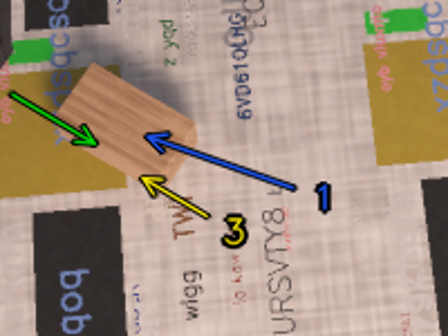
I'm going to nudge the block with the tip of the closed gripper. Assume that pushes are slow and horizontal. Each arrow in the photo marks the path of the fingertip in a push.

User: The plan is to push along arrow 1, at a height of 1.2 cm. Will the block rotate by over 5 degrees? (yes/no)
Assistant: no
